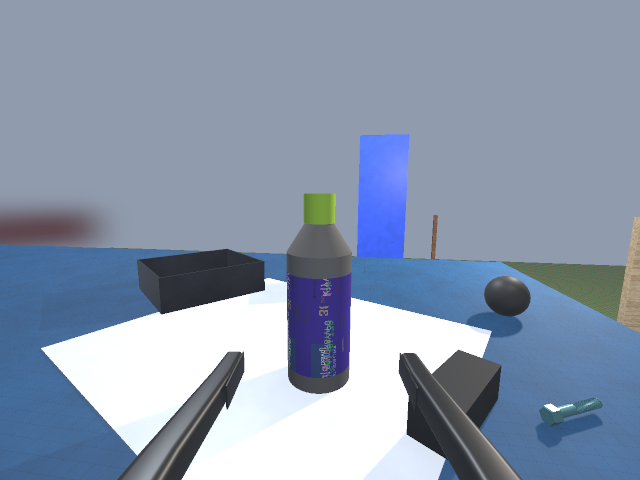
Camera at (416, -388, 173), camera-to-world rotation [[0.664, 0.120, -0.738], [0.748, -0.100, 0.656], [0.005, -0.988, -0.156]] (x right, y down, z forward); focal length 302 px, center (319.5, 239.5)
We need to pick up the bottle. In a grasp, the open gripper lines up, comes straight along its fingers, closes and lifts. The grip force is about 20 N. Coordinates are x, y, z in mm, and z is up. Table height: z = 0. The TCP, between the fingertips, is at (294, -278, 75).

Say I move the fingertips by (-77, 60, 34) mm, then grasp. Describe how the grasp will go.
It's held firmly, and lifts cleanly.

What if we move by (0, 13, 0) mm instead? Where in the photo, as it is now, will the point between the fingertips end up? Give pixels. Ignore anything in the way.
(337, 354)

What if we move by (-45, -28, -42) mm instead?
(243, 408)
